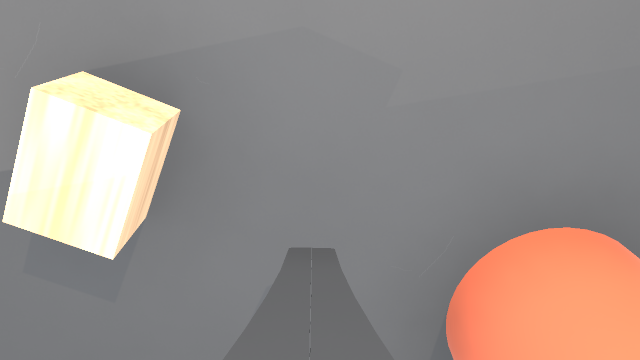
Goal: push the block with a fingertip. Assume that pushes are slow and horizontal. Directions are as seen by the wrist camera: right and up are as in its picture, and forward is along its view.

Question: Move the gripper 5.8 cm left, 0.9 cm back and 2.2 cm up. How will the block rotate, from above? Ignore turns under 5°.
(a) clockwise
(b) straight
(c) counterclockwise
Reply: b

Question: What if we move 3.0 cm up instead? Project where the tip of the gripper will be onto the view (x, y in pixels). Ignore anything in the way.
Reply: (311, 158)

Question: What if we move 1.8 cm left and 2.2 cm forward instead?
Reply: (260, 244)

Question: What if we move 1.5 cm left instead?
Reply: (263, 254)
